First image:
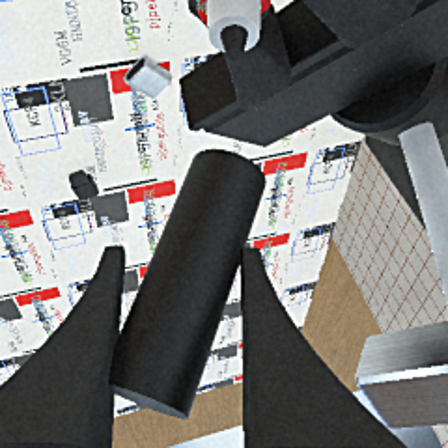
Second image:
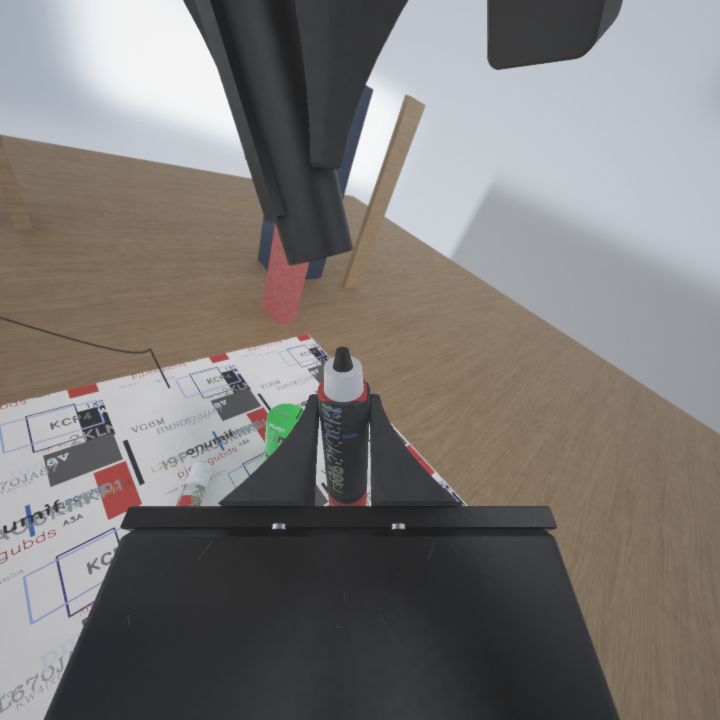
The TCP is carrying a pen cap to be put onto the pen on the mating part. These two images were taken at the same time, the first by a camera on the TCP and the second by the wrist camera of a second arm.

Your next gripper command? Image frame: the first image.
Swing the pen cap's rear end 18° right, pivoting on its leading end. Shift the pen cap 1.8 mm right and 5.2 mm closer to the camera. Then push it straight on.
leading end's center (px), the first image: (229, 171)
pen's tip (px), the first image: (234, 54)
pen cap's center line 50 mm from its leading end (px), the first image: (153, 373)
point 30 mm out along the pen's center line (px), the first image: (236, 149)
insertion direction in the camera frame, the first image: [0.01, -0.87, 0.49]
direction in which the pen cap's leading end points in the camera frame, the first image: [0.33, -0.83, 0.46]
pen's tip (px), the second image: (342, 350)
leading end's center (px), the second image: (321, 257)
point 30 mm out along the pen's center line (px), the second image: (339, 264)
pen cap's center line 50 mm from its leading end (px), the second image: (258, 20)
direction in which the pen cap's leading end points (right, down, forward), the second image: [0.23, 0.90, 0.37]
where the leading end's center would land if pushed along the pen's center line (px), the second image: (328, 354)
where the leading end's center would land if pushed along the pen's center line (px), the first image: (227, 68)

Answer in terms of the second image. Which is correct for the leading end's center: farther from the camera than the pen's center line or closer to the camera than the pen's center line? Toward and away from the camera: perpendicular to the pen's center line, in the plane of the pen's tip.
closer

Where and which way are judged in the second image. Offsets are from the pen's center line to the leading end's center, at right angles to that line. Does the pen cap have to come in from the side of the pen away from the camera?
No
